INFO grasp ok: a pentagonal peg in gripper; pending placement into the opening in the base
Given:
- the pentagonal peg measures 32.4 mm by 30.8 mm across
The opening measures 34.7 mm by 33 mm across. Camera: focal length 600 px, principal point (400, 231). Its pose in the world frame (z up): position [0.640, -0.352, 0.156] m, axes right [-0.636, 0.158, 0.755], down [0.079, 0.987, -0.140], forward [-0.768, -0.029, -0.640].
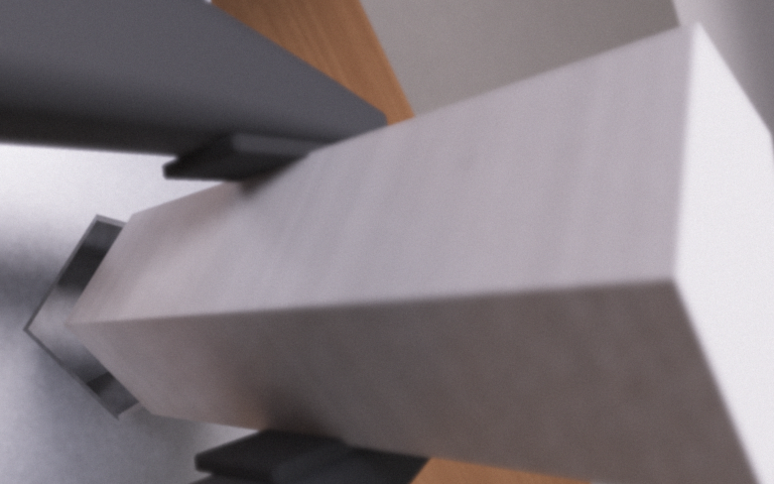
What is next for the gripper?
Move the pentagonal peg 1 mm farther from the camera. Then slide it straight in.
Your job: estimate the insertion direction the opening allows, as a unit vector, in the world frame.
[0.00, 0.00, -1.00]
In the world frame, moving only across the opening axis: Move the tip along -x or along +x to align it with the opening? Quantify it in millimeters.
-x, 1 mm
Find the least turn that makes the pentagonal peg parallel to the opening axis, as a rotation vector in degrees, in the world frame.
[0, -2, 0]
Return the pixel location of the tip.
(173, 308)
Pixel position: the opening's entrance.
(140, 311)
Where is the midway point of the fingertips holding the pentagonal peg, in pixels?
(373, 286)
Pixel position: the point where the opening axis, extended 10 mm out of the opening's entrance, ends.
(168, 308)
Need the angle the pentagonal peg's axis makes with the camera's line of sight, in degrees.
27.1°
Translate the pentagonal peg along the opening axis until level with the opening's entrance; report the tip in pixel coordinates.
(134, 312)
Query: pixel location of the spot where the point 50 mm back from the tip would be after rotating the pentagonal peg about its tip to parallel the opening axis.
(397, 283)
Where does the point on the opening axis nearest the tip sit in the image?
(179, 307)
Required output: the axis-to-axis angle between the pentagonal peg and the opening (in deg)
1.7°
